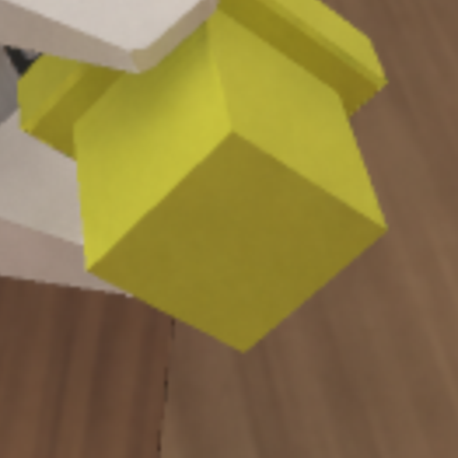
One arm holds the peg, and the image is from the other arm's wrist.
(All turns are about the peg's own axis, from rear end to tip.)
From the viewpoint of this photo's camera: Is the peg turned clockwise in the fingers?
No

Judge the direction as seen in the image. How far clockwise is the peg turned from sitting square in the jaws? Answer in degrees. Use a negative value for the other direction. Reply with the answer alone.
-30.5
